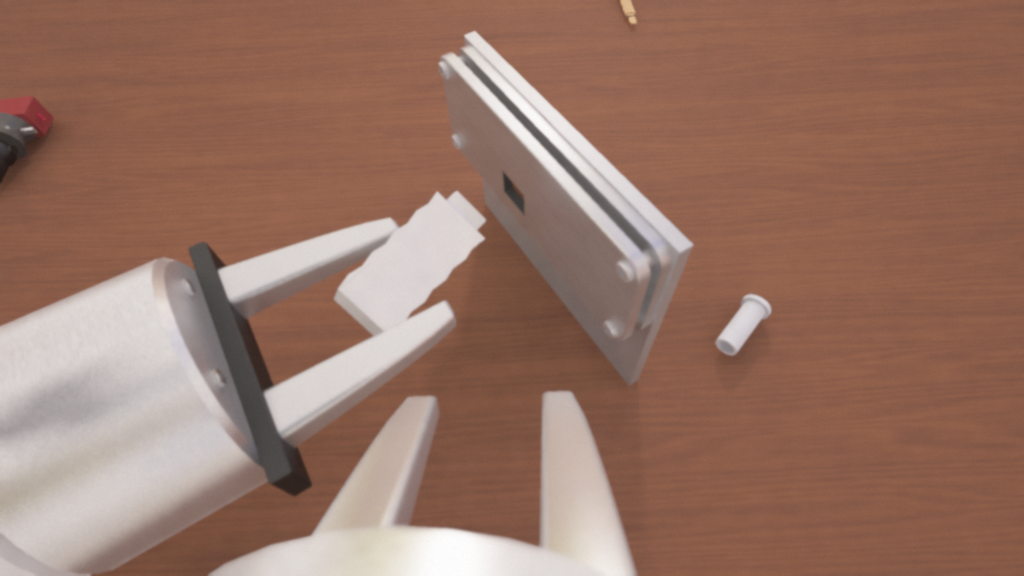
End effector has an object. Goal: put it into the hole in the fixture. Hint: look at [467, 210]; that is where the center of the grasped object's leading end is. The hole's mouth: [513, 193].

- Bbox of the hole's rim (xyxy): [502, 170, 524, 216]
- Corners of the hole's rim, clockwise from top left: [502, 170], [524, 195], [524, 216], [504, 191]
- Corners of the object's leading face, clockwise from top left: [457, 191], [485, 219], [476, 227], [449, 201]
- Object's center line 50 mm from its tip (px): [370, 306]
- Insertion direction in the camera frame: [0.85, -0.46, 0.26]
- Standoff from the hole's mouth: 19.8 mm
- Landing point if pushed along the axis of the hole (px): [513, 187]
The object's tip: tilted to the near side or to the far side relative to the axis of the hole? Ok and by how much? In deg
Far side, 13.2 degrees
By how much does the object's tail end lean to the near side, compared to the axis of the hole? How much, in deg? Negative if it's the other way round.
+13.2
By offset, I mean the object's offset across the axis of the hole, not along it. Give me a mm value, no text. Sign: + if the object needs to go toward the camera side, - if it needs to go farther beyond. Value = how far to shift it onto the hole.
-2.2
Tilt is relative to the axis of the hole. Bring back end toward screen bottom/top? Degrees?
Toward screen top, 16.8°
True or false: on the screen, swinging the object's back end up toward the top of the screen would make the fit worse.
False
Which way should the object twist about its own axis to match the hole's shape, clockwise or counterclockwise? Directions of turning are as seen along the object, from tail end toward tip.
Counterclockwise
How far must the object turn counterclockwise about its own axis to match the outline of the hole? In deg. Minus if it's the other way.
+31.7
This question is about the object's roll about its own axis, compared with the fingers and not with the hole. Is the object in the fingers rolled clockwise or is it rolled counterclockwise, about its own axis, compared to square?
Clockwise
